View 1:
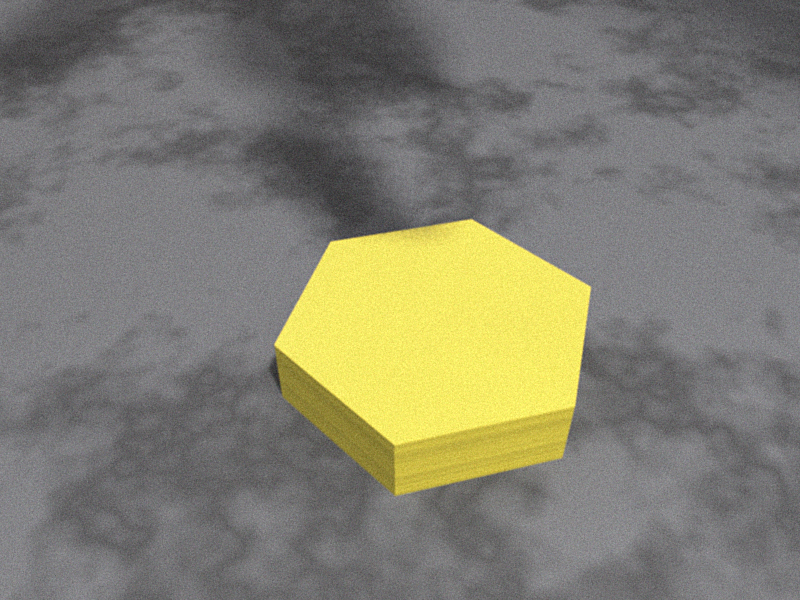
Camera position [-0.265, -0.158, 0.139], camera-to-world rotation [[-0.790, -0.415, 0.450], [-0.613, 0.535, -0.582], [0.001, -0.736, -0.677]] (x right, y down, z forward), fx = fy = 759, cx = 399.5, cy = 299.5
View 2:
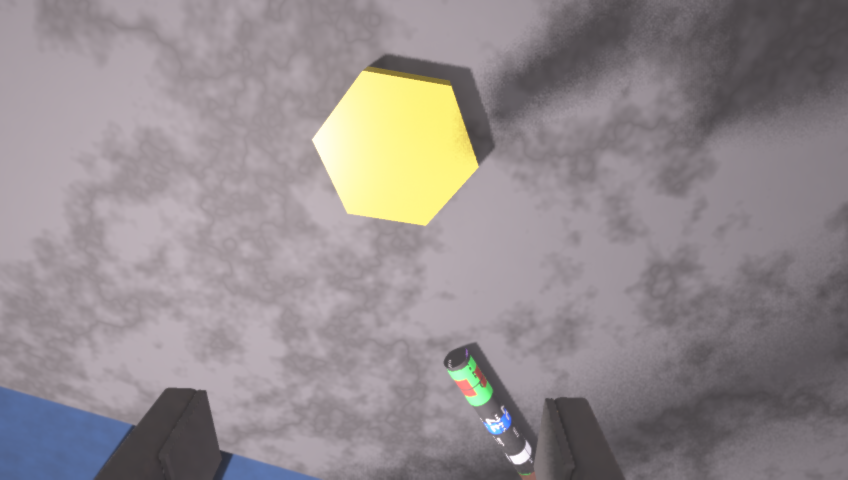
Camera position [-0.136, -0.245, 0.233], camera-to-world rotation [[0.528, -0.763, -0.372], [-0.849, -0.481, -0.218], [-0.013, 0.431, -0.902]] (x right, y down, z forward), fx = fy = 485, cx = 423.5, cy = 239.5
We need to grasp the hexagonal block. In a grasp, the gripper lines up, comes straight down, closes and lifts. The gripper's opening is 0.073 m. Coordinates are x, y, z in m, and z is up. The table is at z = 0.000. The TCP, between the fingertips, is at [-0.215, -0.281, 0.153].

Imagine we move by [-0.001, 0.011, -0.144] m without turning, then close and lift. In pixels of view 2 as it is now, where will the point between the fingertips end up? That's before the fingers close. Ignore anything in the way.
[385, 190]

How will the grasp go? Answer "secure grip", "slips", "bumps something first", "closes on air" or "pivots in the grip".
bumps something first
